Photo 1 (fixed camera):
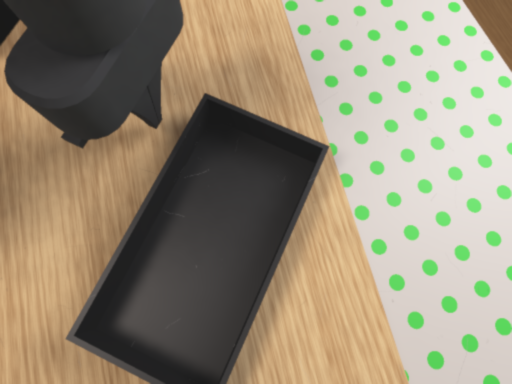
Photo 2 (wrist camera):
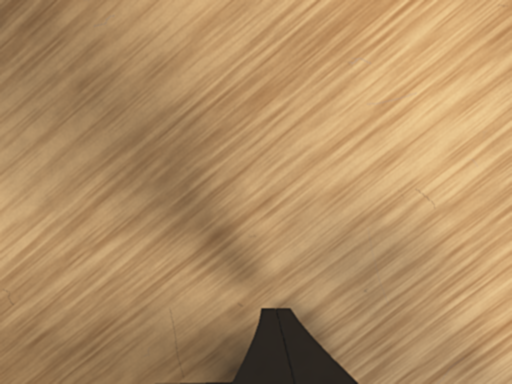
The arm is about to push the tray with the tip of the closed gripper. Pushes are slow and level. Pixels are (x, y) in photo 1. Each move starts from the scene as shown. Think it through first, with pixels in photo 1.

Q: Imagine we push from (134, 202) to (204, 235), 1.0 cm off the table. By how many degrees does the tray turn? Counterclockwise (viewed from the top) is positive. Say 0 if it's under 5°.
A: Center of mass: (211, 238)
The line of the push goes through the center of mass.
That leaves almost no lever to turn it.
Answer: 0

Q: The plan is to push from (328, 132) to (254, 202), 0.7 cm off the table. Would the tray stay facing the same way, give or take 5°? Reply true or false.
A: Center of mass: (211, 238)
Looking along the push, its line passes 0.1 cm left of the center of mass.
That leaves almost no lever to turn it.
Answer: true

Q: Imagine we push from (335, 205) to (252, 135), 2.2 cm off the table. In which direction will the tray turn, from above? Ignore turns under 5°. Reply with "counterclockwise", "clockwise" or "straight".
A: Center of mass: (211, 238)
Looking along the push, its line passes 8.6 cm right of the center of mass.
Pushing on the right turns it counterclockwise.
Answer: counterclockwise

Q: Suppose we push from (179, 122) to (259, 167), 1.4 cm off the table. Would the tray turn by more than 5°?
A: Center of mass: (211, 238)
Looking along the push, its line passes 7.2 cm left of the center of mass.
Pushing on the left turns it clockwise.
Answer: Yes.

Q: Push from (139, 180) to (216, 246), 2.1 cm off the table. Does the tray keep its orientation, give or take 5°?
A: Center of mass: (211, 238)
Looking along the push, its line passes 0.3 cm right of the center of mass.
That leaves almost no lever to turn it.
Answer: Yes.

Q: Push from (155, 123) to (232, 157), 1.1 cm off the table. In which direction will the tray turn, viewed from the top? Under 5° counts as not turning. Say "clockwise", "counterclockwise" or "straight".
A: Center of mass: (211, 238)
Looking along the push, its line passes 7.0 cm left of the center of mass.
Pushing on the left turns it clockwise.
Answer: clockwise
